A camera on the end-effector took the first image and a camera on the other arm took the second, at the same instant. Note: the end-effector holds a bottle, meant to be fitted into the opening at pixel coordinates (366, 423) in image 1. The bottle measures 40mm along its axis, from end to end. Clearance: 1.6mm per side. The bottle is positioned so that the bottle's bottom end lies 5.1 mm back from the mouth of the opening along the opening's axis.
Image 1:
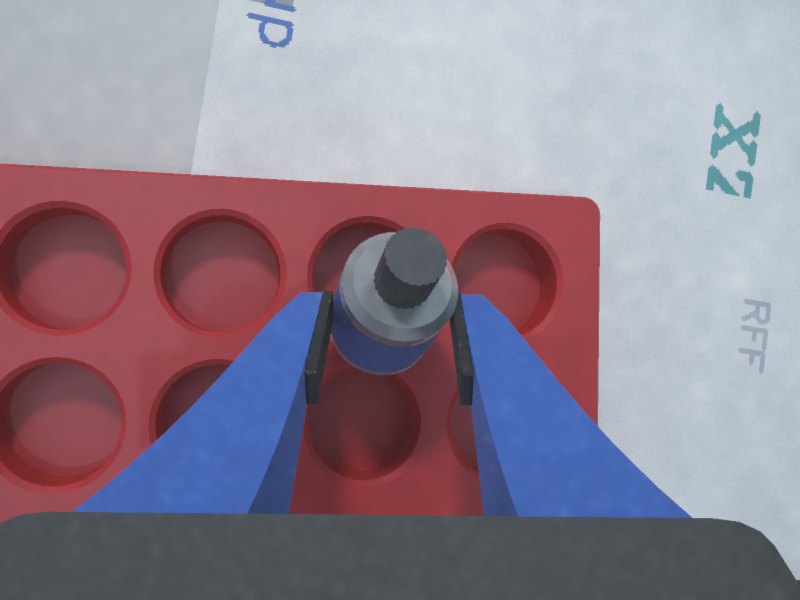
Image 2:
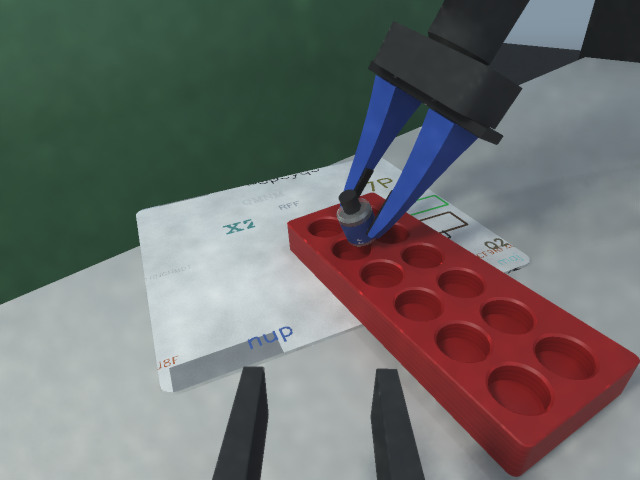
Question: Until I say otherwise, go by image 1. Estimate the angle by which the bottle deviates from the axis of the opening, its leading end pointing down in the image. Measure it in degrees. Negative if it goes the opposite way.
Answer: +20
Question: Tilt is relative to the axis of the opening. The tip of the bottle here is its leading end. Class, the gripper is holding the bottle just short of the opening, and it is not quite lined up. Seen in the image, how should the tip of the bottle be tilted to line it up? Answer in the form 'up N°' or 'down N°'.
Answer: up 20°
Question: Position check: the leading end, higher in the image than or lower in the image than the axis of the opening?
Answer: higher
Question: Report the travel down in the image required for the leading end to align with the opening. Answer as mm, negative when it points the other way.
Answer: +23.2
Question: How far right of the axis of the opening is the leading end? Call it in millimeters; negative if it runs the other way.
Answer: +2.1
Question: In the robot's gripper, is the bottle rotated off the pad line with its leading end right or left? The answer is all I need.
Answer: left
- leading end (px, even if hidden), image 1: (378, 327)
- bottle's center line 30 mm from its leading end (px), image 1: (405, 276)
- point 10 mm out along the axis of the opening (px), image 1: (373, 429)
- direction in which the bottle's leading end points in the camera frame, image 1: [-0.21, 0.38, 0.90]
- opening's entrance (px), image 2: (390, 232)
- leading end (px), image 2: (363, 235)
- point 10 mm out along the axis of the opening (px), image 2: (390, 221)
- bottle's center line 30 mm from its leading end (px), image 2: (351, 205)
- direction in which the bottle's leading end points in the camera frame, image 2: [0.36, 0.66, 0.66]
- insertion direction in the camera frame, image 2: [0.06, 0.82, 0.57]
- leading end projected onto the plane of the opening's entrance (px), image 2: (363, 241)
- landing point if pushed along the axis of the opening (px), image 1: (375, 327)
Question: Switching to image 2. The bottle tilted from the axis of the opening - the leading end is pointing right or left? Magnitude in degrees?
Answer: right, 16°
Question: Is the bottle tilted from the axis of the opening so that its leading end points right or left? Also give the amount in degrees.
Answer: right, 16°
